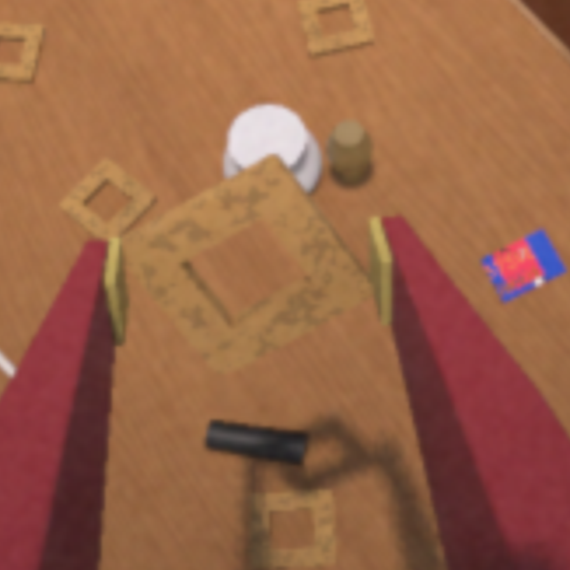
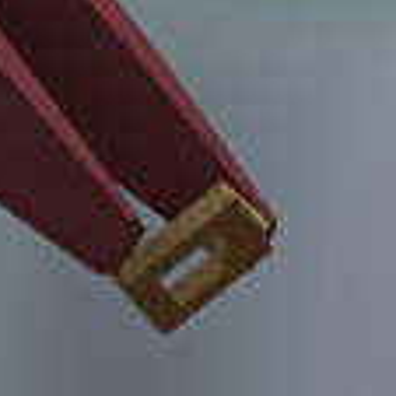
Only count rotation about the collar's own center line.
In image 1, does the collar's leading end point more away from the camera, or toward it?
Away
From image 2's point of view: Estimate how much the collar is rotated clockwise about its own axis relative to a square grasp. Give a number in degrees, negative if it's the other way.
+29
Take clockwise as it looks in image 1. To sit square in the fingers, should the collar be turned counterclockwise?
No
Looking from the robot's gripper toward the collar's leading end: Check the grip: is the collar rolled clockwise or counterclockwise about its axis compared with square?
Counterclockwise
